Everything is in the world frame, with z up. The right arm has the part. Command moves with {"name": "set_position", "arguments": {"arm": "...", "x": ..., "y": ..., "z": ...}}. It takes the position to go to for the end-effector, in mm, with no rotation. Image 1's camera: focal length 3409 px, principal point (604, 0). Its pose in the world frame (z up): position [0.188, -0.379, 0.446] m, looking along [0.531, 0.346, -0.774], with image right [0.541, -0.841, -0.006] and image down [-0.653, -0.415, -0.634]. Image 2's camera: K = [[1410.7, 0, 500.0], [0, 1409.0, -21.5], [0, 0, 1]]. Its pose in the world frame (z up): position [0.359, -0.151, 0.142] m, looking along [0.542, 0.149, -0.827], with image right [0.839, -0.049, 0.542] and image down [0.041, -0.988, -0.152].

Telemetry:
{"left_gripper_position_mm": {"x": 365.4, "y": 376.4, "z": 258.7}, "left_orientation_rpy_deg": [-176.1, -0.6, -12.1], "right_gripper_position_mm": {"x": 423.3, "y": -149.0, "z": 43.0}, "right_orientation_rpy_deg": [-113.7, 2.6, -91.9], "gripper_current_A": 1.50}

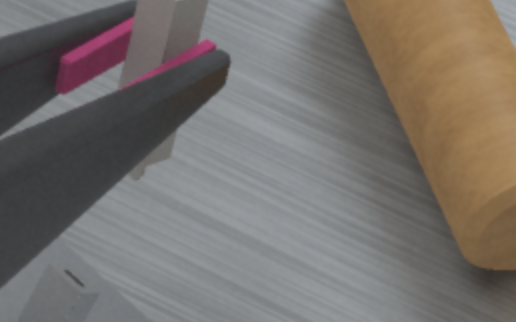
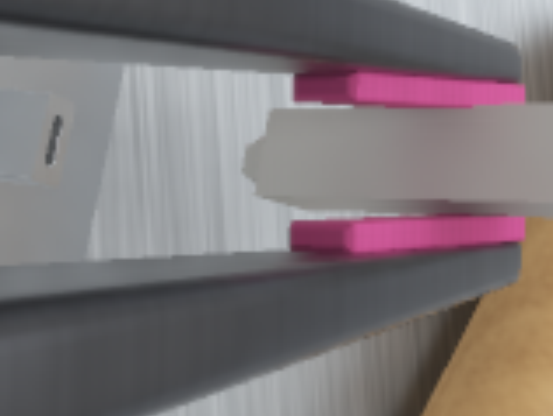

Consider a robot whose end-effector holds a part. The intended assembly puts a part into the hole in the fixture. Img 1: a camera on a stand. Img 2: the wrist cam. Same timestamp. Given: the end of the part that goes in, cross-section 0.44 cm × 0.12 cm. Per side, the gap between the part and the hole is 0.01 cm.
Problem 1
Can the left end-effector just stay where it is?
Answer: {"name": "set_position", "arguments": {"arm": "left", "x": 365.4, "y": 376.4, "z": 258.7}}

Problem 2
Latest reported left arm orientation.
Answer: [-176.1, -0.6, -12.1]

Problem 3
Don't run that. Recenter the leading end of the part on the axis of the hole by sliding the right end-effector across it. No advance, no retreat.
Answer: {"name": "set_position", "arguments": {"arm": "right", "x": 423.3, "y": -149.1, "z": 43.0}}
